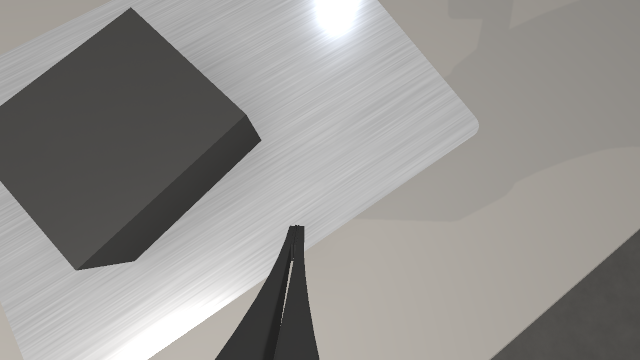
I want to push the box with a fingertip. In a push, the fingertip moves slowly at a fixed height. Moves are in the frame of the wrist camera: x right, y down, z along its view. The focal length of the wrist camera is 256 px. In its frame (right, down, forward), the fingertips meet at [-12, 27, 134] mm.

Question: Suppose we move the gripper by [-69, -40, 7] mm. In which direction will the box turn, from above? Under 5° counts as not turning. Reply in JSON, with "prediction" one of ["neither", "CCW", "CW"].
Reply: {"prediction": "neither"}

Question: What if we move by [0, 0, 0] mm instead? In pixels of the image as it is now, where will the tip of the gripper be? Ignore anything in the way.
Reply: [297, 231]

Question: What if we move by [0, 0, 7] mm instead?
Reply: [298, 229]
